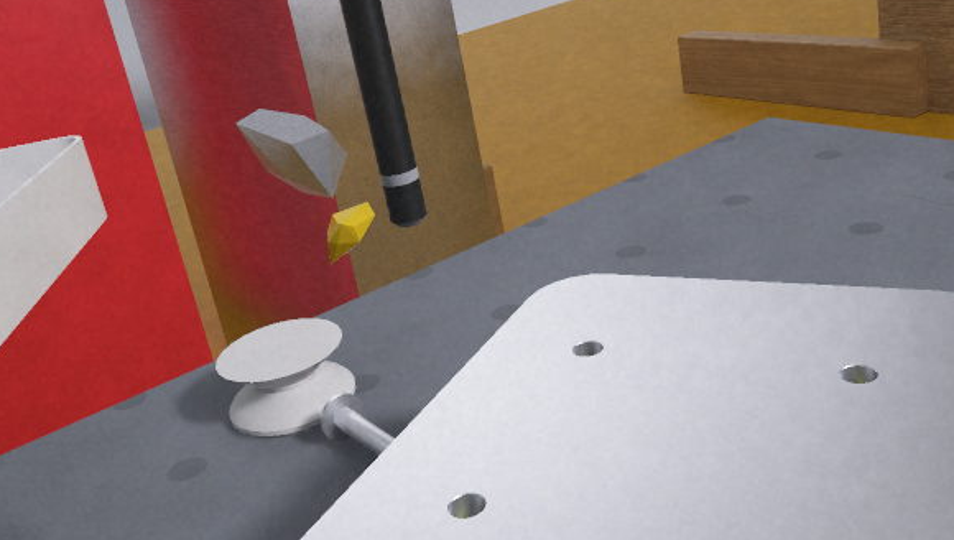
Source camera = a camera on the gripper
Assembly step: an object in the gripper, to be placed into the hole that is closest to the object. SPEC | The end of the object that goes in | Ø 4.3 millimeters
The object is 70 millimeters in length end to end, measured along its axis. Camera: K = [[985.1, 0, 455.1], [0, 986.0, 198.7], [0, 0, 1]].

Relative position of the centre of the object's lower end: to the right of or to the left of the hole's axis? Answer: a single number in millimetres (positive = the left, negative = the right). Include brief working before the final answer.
Tip at (409, 222), hole at (466, 505)
Gap along the axis ≈ 38.6 mm
Pushed straight in, it lands at (471, 502)
Its miss has a component of 5.1 px to the right
Scale that way ≈ 7.88 px/mm
Offset = 5.1 / 7.88 = 0.6 mm
Answer: -0.6

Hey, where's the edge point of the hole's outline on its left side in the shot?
(448, 509)

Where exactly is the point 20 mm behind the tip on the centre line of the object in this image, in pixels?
(371, 52)

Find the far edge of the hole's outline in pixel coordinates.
(464, 494)

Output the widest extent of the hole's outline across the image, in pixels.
38 px

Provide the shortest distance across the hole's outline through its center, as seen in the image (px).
23 px

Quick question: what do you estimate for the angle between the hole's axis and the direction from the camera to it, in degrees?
54°

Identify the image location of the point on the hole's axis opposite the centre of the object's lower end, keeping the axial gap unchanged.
(404, 225)

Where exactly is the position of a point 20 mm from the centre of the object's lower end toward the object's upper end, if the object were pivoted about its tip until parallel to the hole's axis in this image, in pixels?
(372, 52)
